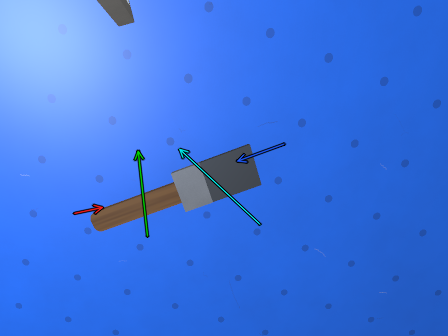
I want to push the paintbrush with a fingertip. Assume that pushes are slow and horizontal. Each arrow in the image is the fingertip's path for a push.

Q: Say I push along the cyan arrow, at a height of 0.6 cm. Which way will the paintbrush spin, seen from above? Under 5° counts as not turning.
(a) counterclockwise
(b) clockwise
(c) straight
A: a
